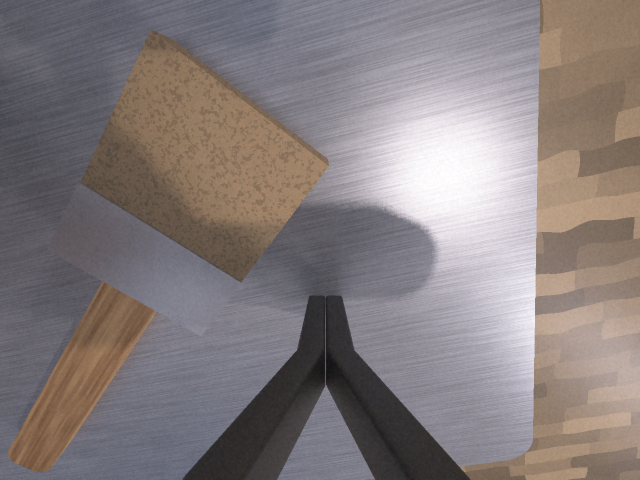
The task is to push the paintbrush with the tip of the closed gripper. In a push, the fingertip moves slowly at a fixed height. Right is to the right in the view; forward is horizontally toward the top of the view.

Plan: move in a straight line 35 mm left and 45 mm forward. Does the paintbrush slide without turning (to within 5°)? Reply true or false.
false

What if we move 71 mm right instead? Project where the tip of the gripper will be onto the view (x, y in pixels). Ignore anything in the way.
(531, 315)

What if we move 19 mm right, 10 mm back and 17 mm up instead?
(387, 373)
